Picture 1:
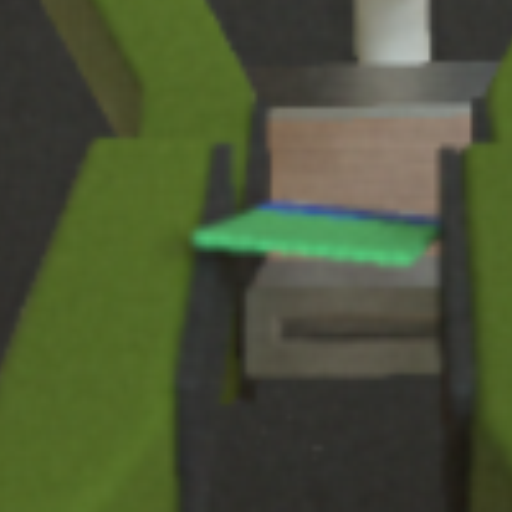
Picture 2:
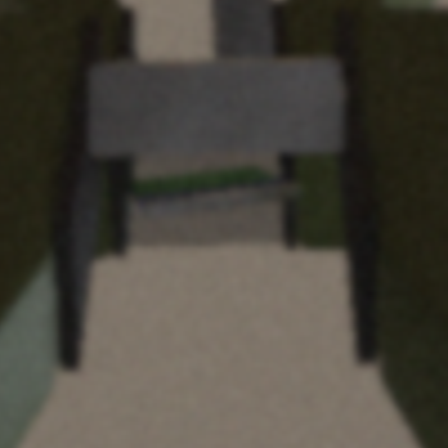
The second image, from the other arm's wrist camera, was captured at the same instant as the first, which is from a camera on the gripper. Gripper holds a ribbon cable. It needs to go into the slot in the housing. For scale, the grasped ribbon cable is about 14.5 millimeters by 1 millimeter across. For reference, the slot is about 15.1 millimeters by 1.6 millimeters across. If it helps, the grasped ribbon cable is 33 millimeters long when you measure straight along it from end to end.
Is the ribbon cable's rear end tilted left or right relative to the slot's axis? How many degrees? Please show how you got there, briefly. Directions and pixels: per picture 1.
Tip at (366, 213)
30 mm back along its center line: (308, 245)
If it were straight, that would be at (362, 247)
The difference has a component of 54.1 px left
At about 14.72 px/mm, that's 54.1 / 14.72 = 3.7 mm
Its rear end leans asin(3.7 / 30) = 7° that way, so its tip points right
Answer: 7 degrees left
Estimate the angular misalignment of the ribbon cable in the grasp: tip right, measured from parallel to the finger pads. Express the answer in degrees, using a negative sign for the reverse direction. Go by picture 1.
7
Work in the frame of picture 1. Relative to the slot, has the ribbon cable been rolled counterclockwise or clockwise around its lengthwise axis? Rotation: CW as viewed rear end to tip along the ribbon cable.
Clockwise
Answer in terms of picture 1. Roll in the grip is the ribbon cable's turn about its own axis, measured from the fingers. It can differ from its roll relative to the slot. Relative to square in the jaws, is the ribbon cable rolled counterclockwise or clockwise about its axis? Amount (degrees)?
4 degrees clockwise
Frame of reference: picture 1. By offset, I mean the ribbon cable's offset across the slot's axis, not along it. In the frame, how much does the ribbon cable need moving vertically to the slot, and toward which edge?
9.1 mm, toward the bottom edge
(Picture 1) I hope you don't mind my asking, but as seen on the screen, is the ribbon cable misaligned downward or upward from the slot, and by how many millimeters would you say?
Upward, 9.1 mm
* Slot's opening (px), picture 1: (368, 330)
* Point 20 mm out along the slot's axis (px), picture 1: (367, 368)
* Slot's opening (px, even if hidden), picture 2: (222, 97)
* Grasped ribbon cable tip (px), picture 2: (222, 202)
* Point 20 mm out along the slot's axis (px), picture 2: (226, 90)
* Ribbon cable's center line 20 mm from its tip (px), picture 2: (203, 185)
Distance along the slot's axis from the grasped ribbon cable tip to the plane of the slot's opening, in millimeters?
Unclear from this far: about 0 to 11 mm. A closer look would settle it.
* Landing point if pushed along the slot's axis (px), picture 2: (222, 203)
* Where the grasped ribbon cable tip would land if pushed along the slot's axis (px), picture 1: (366, 212)
